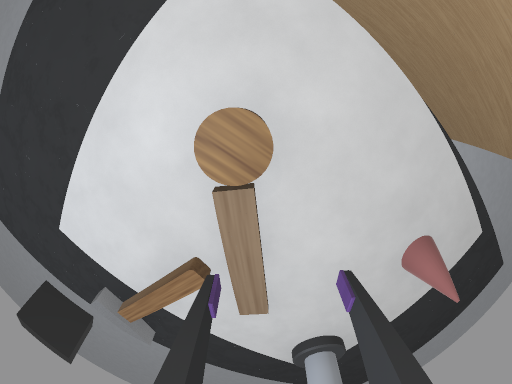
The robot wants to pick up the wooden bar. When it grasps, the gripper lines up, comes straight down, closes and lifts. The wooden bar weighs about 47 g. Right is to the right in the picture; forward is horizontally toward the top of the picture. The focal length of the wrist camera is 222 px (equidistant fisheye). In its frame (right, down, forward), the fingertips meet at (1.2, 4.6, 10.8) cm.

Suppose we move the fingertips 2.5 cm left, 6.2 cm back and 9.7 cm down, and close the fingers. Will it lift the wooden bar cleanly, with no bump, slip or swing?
Yes
